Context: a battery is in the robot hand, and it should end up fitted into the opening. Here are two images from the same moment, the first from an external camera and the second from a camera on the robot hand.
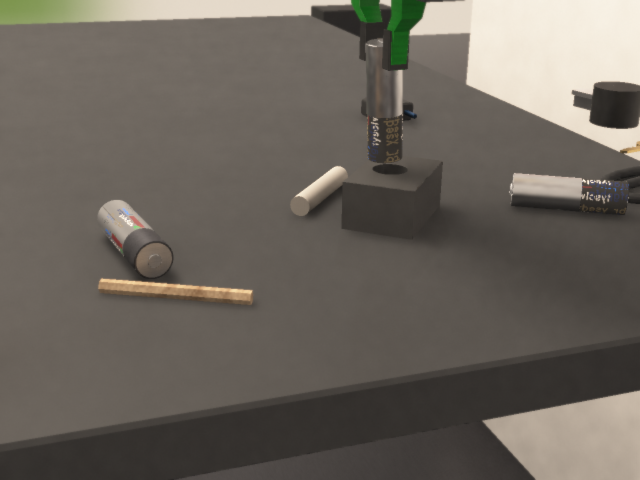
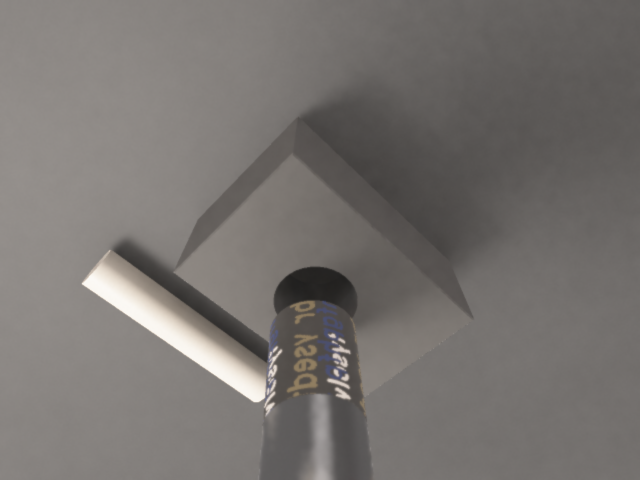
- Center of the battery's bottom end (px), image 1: (384, 157)
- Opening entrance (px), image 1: (390, 169)
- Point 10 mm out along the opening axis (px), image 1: (390, 153)
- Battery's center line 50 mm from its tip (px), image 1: (384, 76)
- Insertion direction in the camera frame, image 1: [-0.02, 0.93, 0.37]
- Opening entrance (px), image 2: (315, 302)
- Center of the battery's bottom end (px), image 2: (312, 332)
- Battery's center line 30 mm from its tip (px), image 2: (315, 438)
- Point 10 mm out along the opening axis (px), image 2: (315, 327)
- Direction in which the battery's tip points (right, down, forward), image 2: [-0.03, -0.54, 0.84]
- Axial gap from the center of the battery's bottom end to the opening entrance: 7.5 mm
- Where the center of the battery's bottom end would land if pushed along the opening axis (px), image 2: (313, 313)
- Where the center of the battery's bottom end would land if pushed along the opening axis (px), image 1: (384, 169)
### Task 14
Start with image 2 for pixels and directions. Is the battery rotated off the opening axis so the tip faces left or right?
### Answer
Left
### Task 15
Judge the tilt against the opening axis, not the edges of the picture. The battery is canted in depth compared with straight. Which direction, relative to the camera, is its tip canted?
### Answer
Toward the camera
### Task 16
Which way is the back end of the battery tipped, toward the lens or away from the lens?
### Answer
Away from the lens
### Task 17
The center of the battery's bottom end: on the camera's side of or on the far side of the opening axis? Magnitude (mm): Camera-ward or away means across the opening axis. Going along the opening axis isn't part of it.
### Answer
Far side, 3.6 mm
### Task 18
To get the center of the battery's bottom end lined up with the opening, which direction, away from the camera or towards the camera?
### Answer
Towards
